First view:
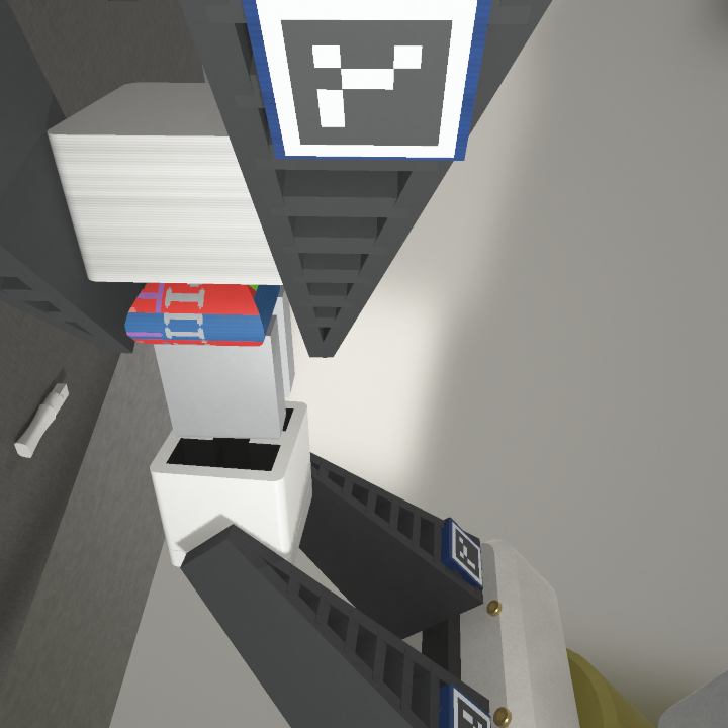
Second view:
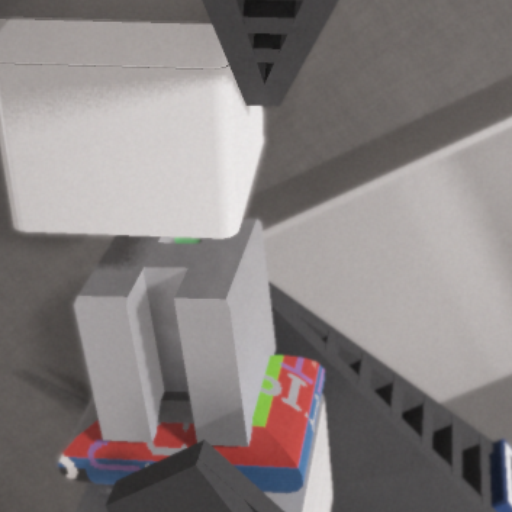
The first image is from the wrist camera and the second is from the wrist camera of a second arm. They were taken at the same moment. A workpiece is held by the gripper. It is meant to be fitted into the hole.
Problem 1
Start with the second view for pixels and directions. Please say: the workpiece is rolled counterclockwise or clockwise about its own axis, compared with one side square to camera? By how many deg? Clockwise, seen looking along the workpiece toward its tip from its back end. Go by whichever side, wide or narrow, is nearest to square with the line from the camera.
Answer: counterclockwise, 21°
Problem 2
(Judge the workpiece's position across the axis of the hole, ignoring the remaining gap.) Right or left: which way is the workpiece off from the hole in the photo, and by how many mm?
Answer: Right, 2.4 mm
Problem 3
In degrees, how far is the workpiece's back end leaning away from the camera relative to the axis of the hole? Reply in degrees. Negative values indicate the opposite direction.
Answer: -2
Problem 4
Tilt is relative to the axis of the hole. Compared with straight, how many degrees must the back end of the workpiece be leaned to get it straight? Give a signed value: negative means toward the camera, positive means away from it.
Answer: +2°
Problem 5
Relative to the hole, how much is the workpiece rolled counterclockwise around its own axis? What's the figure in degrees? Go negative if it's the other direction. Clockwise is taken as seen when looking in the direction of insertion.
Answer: 4
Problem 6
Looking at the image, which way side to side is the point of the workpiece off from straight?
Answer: Left
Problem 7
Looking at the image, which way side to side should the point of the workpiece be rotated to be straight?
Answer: Right
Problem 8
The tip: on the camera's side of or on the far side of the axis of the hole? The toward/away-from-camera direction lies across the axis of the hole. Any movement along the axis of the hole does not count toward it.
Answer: camera's side
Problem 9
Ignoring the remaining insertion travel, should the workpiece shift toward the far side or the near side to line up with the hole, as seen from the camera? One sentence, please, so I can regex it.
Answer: It should shift toward the far side.
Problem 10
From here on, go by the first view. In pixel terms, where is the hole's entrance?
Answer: (233, 434)
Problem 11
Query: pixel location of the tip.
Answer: (238, 406)
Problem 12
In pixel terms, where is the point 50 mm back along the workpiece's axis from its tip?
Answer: (206, 183)
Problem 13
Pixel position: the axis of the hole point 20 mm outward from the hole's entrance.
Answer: (223, 361)
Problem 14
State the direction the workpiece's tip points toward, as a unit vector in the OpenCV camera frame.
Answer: [0.00, 0.82, 0.57]
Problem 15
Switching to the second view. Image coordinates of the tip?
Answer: (172, 254)
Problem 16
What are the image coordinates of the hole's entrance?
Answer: (149, 178)
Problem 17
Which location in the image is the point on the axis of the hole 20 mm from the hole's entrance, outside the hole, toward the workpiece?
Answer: (159, 292)
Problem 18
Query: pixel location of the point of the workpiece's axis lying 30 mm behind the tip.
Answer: (197, 412)
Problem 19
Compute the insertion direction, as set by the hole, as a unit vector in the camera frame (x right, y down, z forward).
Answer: [0.01, -0.90, -0.43]
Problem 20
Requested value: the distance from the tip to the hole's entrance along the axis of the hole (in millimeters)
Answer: 10.7 mm
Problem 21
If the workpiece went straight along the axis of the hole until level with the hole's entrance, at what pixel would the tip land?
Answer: (167, 191)
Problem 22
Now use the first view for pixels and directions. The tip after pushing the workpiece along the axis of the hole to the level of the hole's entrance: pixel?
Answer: (243, 444)
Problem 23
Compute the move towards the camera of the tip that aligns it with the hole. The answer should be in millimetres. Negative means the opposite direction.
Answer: -4.4
